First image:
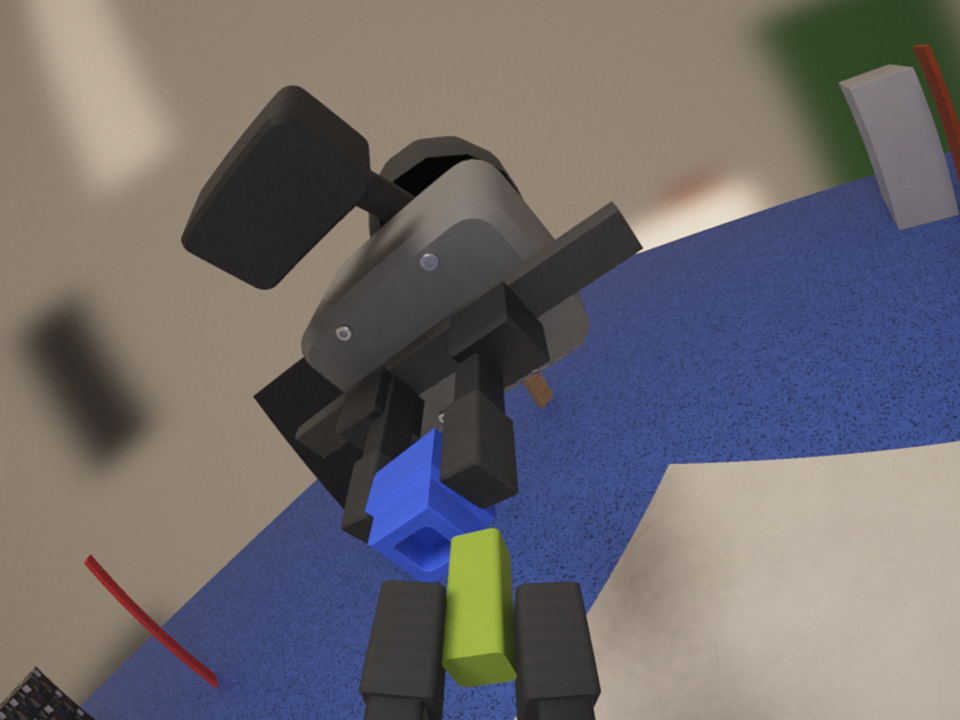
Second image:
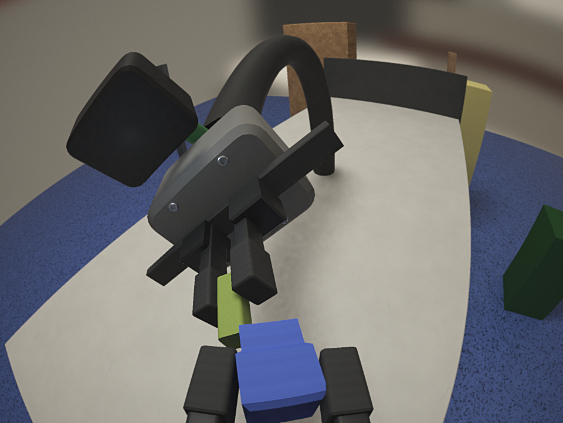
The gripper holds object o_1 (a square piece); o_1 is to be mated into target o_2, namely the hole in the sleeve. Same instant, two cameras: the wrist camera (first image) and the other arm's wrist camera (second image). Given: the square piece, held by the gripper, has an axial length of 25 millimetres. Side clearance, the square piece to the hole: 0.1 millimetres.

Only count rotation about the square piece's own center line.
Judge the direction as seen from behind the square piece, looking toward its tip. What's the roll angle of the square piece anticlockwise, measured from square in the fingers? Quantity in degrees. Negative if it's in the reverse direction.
18

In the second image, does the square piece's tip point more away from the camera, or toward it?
Toward

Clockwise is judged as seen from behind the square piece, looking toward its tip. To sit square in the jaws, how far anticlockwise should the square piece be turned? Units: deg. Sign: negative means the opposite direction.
-18

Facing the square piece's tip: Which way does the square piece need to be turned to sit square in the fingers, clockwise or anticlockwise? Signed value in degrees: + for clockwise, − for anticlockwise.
-18

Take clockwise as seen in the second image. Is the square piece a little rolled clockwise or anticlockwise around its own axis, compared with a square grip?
Clockwise
